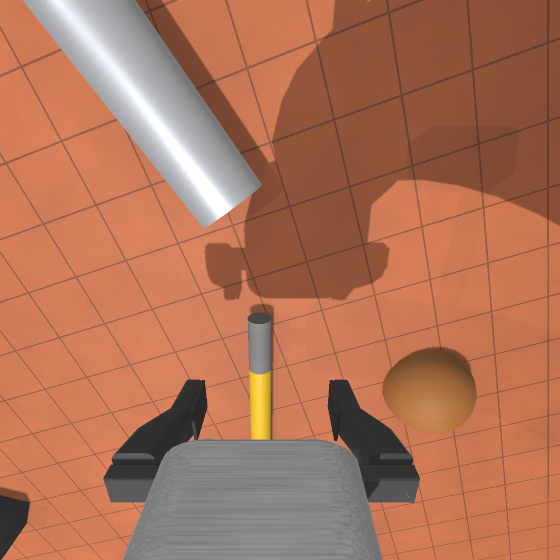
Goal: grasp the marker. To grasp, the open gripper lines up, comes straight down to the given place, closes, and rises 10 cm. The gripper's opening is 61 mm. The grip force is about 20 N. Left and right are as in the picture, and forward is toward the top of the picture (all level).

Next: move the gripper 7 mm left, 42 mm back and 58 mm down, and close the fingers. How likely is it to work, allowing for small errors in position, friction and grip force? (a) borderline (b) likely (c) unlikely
a

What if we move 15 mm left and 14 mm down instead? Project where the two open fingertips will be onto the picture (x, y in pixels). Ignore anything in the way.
[185, 374] and [297, 374]

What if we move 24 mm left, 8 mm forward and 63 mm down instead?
[191, 317] and [280, 316]

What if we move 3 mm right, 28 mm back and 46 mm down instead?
[230, 376] and [321, 376]

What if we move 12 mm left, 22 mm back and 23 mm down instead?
[198, 393] and [300, 393]
